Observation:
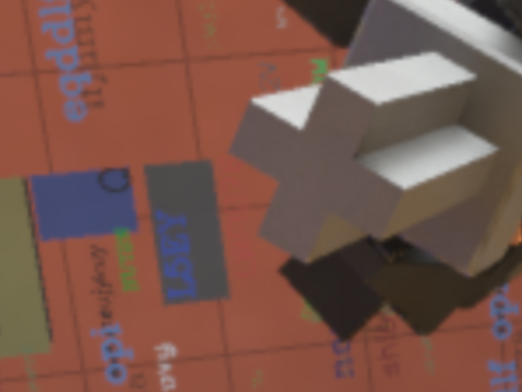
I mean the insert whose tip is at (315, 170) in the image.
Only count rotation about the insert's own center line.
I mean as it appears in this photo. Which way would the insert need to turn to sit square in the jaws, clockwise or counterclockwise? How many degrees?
clockwise, 19.4°
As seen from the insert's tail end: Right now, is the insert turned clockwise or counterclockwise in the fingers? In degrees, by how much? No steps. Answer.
clockwise, 19.4°
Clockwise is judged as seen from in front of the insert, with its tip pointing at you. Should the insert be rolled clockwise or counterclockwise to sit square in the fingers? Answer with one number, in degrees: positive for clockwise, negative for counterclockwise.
19.4
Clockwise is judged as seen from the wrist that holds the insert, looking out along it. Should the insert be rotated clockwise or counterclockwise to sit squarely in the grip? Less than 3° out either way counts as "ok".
counterclockwise
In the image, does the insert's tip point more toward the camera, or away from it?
toward
